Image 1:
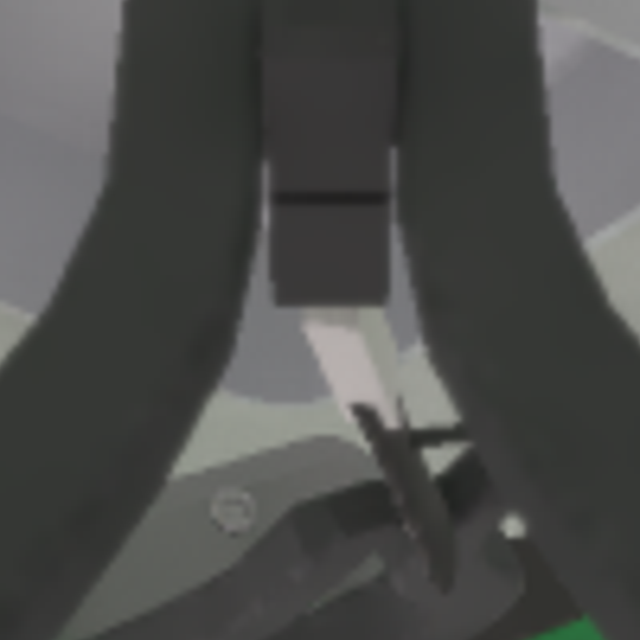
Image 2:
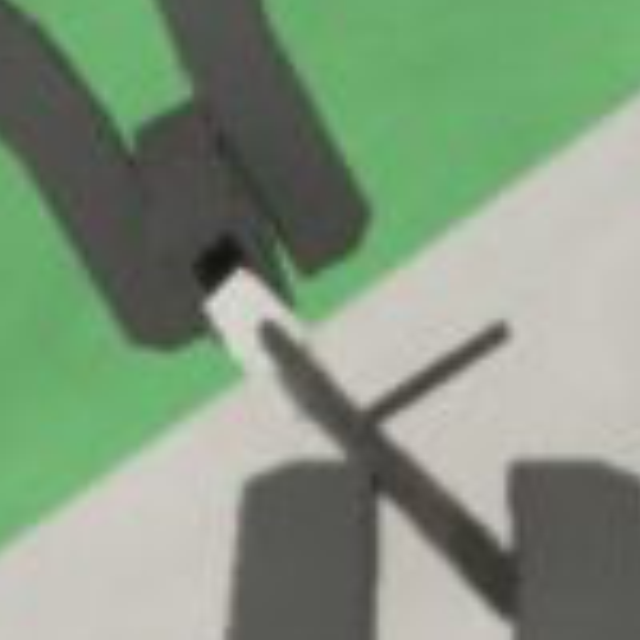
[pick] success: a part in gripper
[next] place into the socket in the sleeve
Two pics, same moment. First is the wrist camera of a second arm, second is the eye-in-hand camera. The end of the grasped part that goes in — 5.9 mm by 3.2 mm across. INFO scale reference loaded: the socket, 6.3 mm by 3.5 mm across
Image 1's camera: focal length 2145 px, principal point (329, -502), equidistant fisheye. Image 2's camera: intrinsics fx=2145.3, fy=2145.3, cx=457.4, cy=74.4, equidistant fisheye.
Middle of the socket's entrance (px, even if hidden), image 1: (329, 240)
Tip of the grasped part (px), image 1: (329, 289)
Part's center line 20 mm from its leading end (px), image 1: (392, 438)
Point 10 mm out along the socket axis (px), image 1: (329, 328)
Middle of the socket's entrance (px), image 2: (228, 279)
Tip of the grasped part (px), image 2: (240, 316)
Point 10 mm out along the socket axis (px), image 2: (248, 343)
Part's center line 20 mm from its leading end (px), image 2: (349, 428)
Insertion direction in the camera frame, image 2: [-0.22, -0.31, 0.93]
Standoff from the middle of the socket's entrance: 6 mm
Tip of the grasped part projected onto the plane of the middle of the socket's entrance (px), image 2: (229, 281)
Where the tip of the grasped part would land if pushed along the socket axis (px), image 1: (329, 238)
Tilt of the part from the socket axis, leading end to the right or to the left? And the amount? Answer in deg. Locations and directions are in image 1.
Left, 11.6°
